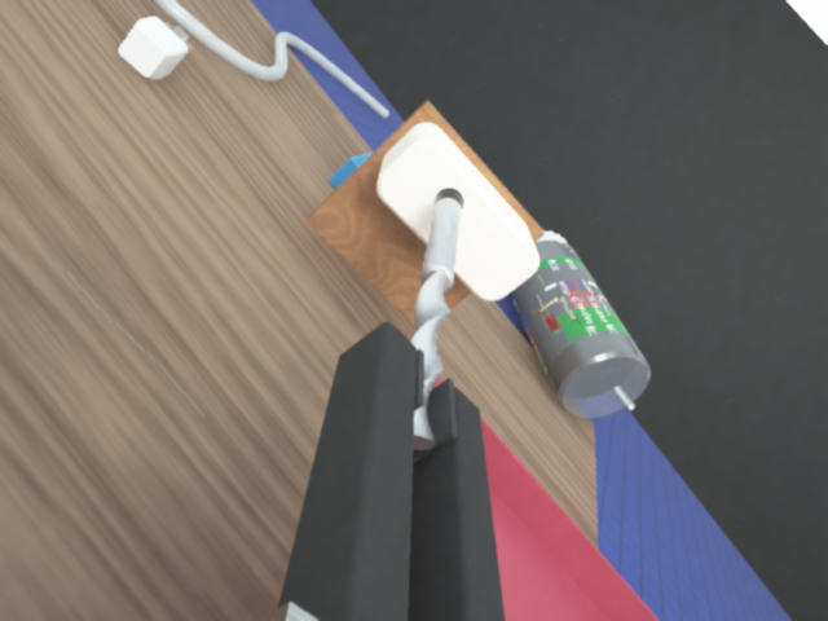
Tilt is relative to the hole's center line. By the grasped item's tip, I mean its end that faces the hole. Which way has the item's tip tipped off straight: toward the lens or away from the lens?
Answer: Toward the lens, by 4°.
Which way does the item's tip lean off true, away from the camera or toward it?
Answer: Toward
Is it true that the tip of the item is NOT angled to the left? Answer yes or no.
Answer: yes
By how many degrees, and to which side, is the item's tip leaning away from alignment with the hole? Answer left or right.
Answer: 6 degrees, right
